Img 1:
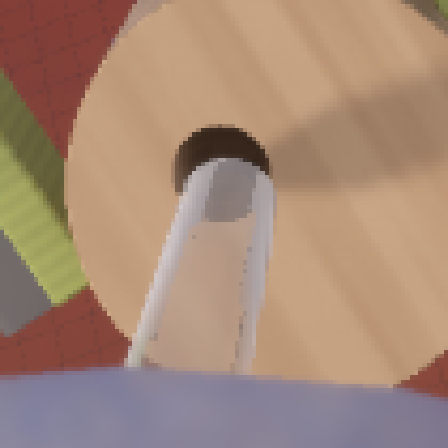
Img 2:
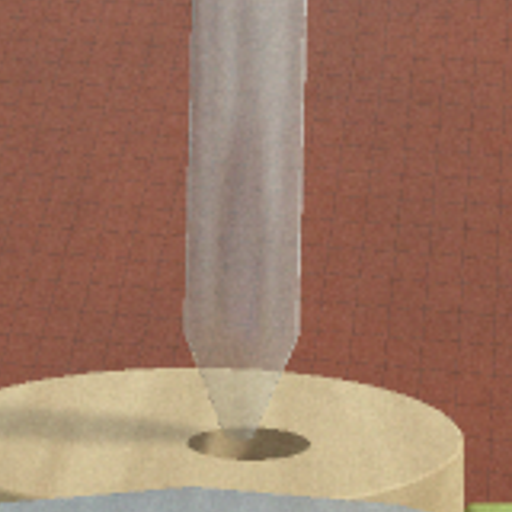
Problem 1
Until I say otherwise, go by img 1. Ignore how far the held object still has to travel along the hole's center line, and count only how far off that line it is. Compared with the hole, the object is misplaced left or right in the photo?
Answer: Right
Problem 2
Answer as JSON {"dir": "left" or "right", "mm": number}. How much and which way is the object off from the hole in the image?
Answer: {"dir": "right", "mm": 1.7}
